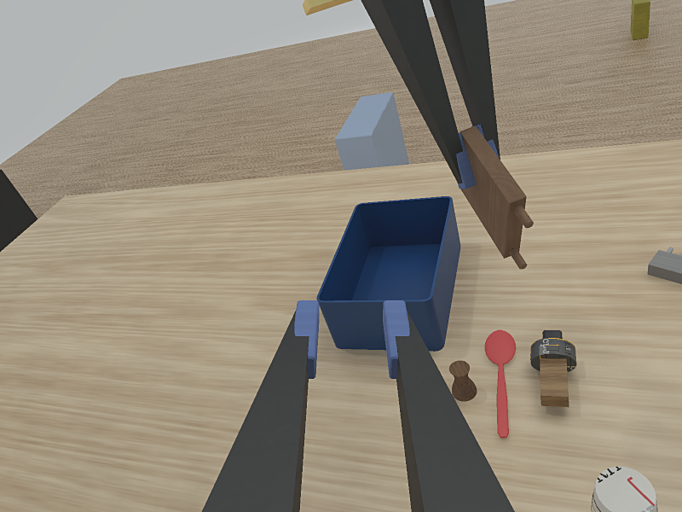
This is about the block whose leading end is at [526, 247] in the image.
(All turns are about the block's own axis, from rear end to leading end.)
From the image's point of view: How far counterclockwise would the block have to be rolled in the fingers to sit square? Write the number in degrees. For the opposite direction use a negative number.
-6
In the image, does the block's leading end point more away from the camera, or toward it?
Toward
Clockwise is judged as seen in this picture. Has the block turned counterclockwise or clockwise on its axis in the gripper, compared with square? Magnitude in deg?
Counterclockwise, 6°
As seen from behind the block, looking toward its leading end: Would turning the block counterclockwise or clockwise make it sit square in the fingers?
Counterclockwise
